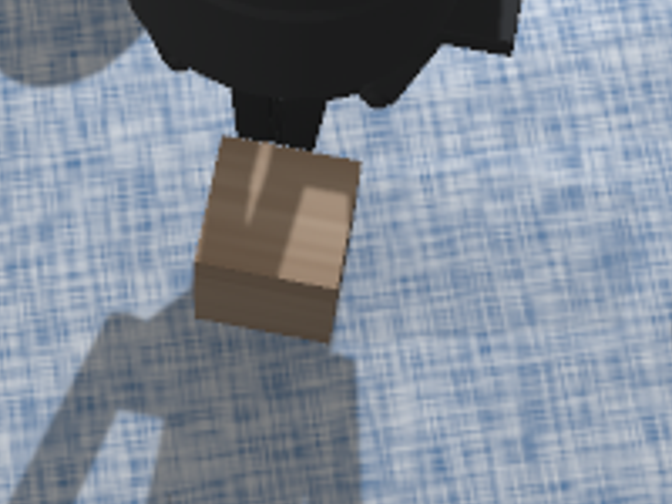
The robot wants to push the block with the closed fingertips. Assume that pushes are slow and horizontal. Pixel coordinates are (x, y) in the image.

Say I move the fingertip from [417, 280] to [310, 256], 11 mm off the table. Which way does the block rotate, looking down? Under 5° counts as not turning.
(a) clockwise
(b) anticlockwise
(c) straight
c
